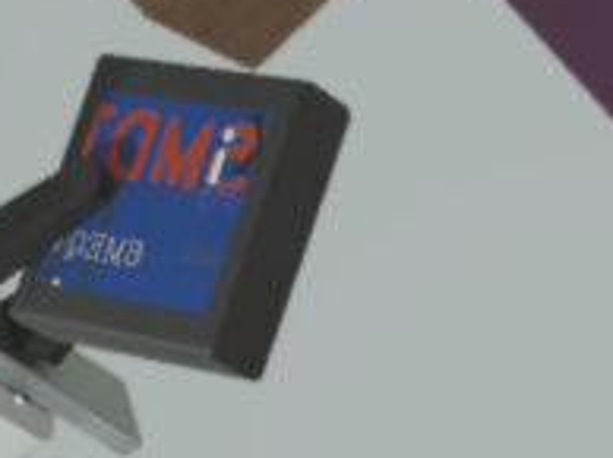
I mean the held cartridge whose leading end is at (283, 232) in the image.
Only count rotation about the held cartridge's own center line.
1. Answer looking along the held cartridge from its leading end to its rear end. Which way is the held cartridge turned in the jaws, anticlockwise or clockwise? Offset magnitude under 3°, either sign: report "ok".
Anticlockwise
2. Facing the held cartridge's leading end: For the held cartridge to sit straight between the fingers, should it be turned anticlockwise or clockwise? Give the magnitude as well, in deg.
5° clockwise
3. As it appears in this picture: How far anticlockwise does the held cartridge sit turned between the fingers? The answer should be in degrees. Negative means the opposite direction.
5
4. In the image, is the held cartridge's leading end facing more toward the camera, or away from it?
Toward
